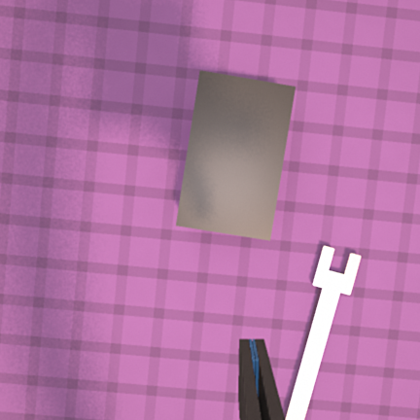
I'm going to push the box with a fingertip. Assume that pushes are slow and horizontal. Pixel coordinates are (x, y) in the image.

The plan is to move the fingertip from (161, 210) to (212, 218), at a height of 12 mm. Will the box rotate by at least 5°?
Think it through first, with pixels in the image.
In the image, it goes mostly right.
The center of mass is at (234, 160).
The push's line passes below the center of mass.
Pushing right, below the center of mass, turns it counterclockwise.
Answer: Yes
